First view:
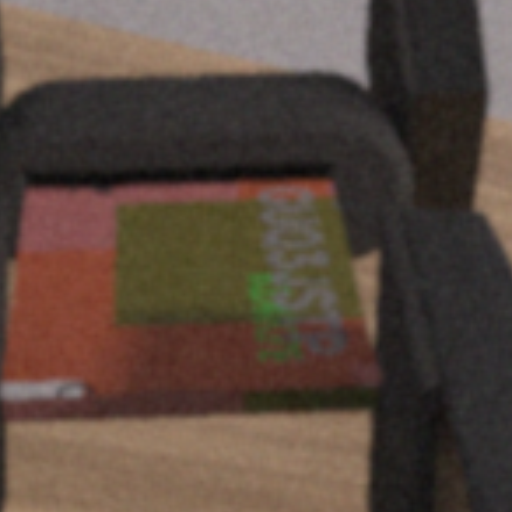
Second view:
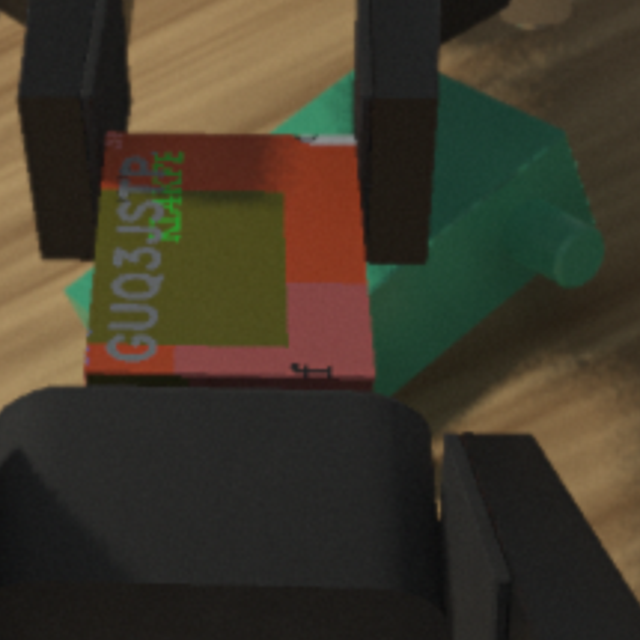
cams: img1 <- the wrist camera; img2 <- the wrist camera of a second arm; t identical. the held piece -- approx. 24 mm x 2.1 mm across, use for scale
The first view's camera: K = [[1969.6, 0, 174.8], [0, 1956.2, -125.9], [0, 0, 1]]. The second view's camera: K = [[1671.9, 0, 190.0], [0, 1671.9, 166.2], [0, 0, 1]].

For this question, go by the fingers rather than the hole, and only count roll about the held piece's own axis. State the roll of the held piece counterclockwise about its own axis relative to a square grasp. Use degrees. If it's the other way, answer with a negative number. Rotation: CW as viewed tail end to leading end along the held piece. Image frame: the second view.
3
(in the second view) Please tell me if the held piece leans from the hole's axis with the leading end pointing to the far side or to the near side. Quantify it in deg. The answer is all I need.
Near side, 8°
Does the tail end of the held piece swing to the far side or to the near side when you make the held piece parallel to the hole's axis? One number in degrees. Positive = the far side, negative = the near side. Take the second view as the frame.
-8
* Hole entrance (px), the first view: [177, 186]
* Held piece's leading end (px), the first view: [179, 196]
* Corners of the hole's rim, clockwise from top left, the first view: [24, 175], [328, 165], [329, 196], [25, 206]
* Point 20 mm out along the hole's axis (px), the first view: [181, 261]
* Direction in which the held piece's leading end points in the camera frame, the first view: [-0.02, -0.25, 0.97]
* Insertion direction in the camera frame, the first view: [-0.02, -0.11, 0.99]
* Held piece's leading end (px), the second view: [228, 383]
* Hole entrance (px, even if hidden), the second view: [230, 416]
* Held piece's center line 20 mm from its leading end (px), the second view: [229, 222]
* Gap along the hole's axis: 3.2 mm
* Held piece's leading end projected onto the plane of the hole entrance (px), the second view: [228, 416]
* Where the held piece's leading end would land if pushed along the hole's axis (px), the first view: [178, 186]
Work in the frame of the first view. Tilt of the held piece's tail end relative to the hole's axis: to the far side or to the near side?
Far side
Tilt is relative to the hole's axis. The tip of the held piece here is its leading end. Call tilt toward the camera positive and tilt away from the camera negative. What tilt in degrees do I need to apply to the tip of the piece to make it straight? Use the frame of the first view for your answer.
-8°
